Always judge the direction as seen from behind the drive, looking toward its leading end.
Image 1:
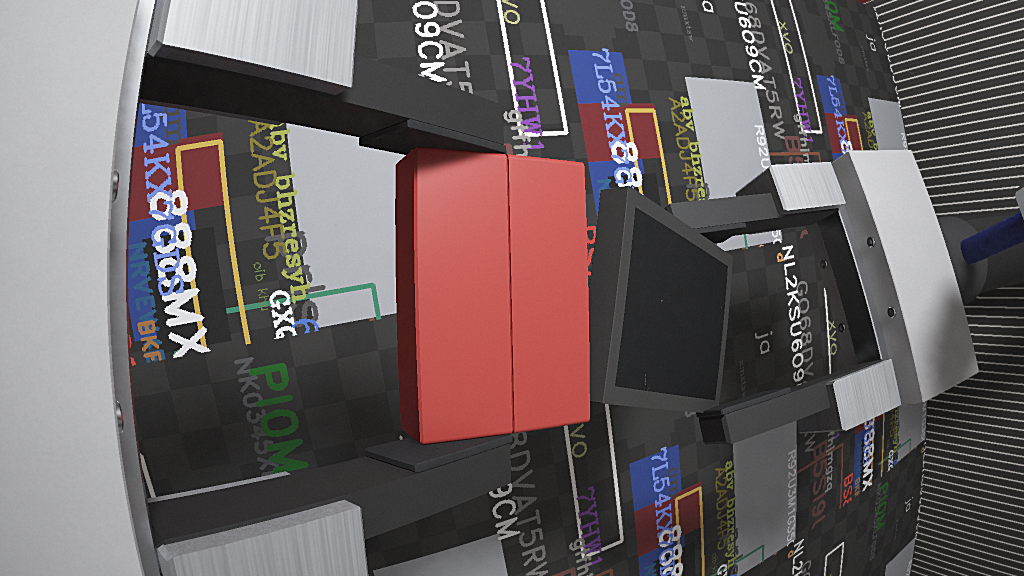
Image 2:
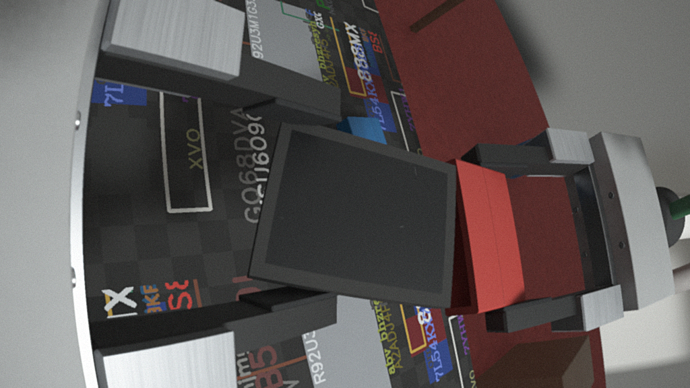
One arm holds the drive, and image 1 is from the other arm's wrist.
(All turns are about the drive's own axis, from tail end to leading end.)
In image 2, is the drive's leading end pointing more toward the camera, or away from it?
Away
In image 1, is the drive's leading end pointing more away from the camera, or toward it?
Toward
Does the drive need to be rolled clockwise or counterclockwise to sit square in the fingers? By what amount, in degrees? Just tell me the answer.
Clockwise, 17°
